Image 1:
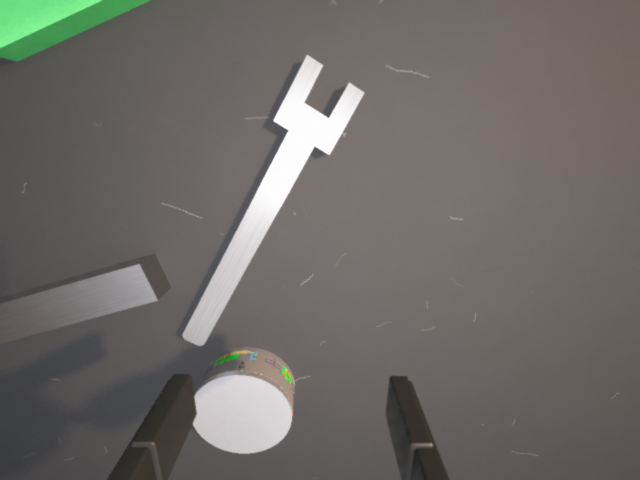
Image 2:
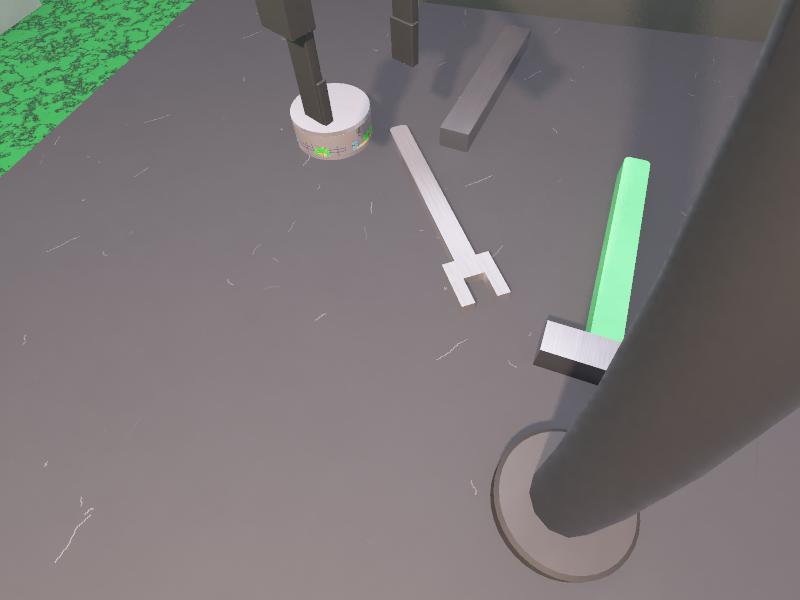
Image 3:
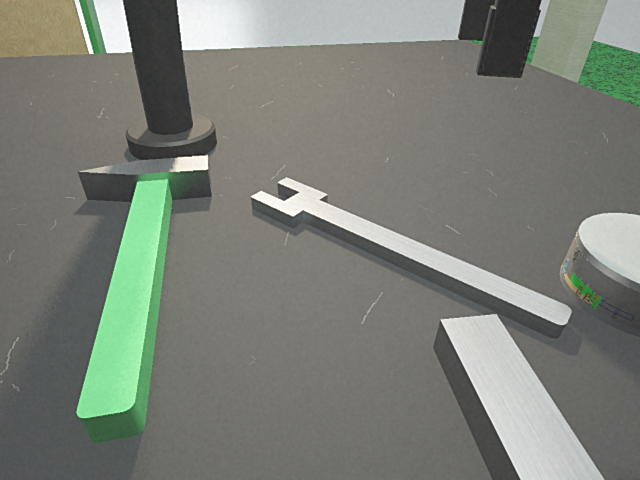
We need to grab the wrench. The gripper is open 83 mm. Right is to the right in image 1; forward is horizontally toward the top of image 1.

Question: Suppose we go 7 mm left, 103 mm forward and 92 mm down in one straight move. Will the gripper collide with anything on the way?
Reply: No
